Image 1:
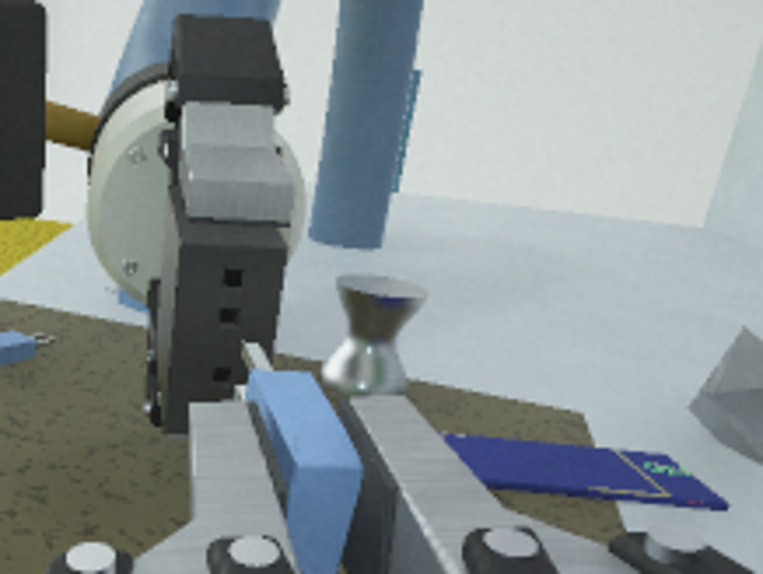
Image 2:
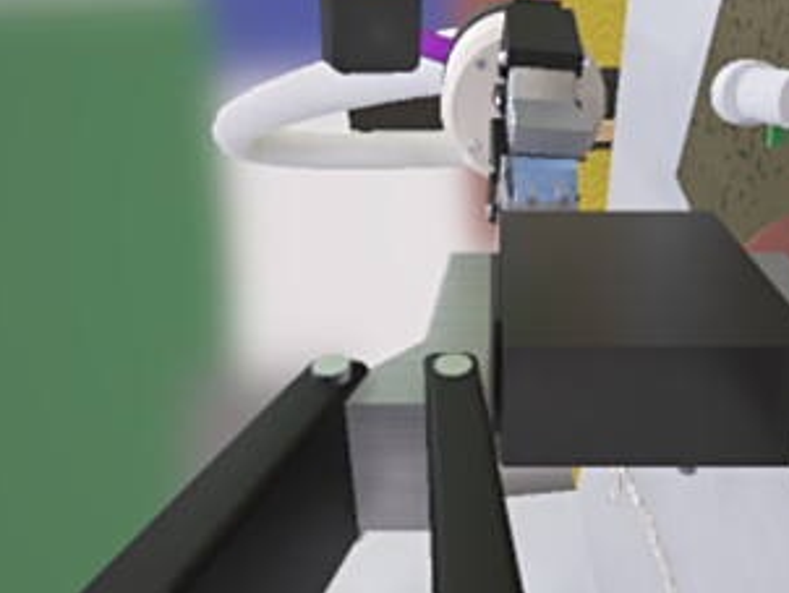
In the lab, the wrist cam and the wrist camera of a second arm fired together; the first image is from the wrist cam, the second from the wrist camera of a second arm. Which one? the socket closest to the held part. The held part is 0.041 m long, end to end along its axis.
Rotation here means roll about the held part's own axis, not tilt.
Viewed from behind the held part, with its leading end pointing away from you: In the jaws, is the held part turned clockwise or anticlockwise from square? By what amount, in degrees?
8° clockwise
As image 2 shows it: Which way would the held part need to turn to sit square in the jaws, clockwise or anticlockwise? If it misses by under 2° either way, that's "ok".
Clockwise
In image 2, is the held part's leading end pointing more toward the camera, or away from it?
Toward
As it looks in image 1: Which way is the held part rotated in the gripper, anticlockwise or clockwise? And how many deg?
8° clockwise
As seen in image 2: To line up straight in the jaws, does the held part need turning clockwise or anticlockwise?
Clockwise
